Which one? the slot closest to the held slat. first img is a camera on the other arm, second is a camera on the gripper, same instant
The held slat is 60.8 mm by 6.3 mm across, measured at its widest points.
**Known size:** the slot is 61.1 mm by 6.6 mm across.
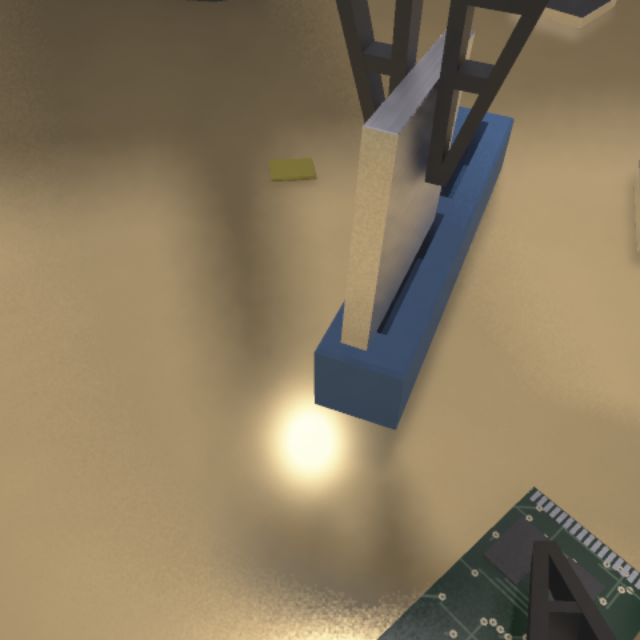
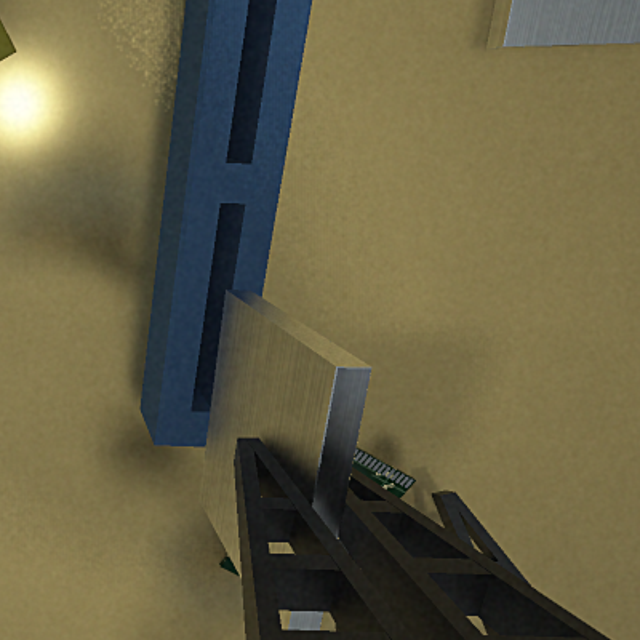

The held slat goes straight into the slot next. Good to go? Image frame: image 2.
Not yet. Swing the held slat's tail end 3° toward the bottom of the picture, pivoting on its leading end. Move the held slat 20.0 mm toward the top of the picture. Then guide it straight in.
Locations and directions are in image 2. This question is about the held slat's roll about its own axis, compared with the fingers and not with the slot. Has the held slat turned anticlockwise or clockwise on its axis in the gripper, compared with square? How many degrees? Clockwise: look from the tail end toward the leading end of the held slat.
0°
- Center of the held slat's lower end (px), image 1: (393, 273)
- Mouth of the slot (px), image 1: (408, 265)
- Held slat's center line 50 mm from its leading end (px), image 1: (428, 70)
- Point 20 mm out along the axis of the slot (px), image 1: (416, 206)
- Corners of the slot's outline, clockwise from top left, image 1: (425, 209), (444, 214), (386, 335), (363, 328)
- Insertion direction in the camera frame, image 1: [-0.06, 0.64, 0.76]
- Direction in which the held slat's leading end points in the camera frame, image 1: [-0.10, 0.67, 0.74]
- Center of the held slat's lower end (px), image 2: (223, 399)
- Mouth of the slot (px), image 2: (216, 313)
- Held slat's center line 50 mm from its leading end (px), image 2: (325, 522)
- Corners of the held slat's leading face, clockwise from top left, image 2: (225, 289), (249, 290), (220, 499), (198, 499)
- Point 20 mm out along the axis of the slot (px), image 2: (243, 341)
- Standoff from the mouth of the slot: 12.0 mm
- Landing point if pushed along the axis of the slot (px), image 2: (208, 379)
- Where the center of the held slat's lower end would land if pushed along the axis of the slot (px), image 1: (389, 307)
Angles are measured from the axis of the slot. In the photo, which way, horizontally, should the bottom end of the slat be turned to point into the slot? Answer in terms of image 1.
Right
